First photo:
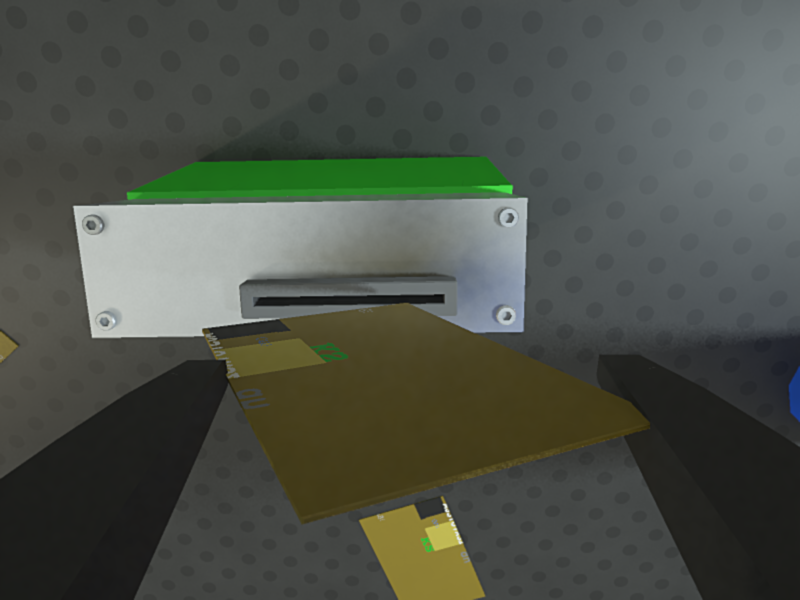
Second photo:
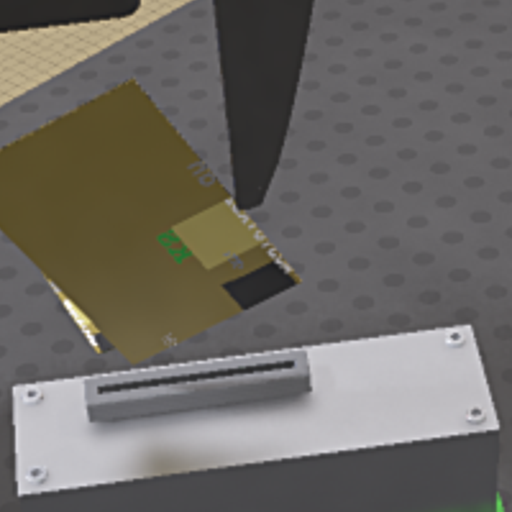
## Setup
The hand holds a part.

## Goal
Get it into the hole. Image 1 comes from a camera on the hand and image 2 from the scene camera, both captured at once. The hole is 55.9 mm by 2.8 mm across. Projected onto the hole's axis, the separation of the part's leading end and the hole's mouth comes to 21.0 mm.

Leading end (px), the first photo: (312, 316)
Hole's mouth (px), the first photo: (348, 300)
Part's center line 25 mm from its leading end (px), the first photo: (345, 340)
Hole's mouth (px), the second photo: (196, 376)
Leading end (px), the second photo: (216, 323)
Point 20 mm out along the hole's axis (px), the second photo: (190, 327)
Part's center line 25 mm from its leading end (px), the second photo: (169, 271)
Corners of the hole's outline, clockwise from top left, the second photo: (97, 386), (294, 359), (295, 366), (98, 393)
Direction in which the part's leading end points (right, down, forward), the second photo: [0.48, 0.58, 0.66]
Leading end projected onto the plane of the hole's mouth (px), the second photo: (222, 375)
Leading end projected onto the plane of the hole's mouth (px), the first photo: (323, 298)

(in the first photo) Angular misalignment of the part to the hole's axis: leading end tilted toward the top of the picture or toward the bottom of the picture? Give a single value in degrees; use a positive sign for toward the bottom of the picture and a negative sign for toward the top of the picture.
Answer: 1

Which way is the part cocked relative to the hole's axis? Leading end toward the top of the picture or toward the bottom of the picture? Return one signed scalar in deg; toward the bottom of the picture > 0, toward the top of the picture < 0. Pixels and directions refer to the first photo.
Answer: 1

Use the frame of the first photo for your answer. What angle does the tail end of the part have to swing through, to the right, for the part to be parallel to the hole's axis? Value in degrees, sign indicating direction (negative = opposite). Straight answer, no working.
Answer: -26

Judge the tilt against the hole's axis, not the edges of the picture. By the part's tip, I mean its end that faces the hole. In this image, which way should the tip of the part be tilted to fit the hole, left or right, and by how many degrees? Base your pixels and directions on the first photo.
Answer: Right, 26 degrees

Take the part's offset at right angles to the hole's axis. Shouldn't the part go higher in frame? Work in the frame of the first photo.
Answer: No

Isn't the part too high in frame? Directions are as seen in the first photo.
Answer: Yes

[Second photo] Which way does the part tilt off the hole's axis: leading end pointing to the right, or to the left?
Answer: Right

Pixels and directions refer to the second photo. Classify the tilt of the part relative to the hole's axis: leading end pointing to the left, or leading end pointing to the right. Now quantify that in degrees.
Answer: 26° right
